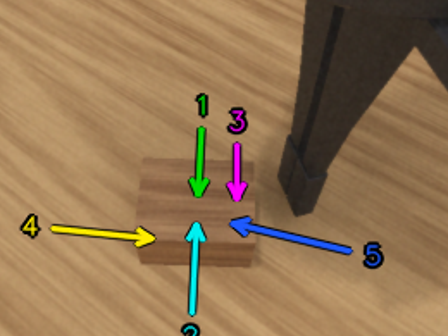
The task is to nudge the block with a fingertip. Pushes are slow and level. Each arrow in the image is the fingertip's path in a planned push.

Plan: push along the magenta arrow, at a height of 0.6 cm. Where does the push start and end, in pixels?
From (237, 145) to (236, 198)

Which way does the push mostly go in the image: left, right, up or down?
down

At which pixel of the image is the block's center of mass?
(196, 213)

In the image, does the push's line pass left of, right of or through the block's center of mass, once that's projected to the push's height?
Right of it

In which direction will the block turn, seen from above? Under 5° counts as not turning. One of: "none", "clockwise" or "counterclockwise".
clockwise
